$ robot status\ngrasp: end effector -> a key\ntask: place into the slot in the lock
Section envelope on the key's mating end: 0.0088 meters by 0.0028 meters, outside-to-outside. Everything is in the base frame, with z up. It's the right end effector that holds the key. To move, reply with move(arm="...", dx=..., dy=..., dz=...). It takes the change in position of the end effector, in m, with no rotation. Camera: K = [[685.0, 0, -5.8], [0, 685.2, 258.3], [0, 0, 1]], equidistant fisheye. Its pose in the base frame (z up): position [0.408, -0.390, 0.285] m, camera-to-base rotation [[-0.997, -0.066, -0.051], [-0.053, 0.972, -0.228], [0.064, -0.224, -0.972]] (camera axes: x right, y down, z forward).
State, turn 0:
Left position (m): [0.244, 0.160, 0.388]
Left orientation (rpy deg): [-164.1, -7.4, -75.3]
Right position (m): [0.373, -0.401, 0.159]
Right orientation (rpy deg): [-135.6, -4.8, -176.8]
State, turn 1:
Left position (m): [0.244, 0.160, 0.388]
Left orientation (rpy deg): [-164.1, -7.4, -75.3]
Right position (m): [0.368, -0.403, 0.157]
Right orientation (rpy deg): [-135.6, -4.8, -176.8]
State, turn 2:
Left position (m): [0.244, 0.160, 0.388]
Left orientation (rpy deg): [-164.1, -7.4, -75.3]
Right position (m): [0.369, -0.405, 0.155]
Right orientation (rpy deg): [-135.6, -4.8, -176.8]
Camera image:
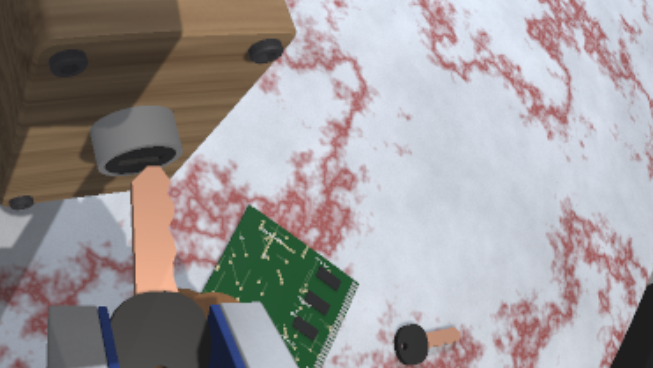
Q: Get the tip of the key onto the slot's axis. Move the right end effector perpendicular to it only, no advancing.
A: move(arm="right", dx=0.001, dy=0.000, dz=-0.002)
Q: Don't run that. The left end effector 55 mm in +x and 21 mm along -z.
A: move(arm="left", dx=0.055, dy=0.000, dz=-0.021)
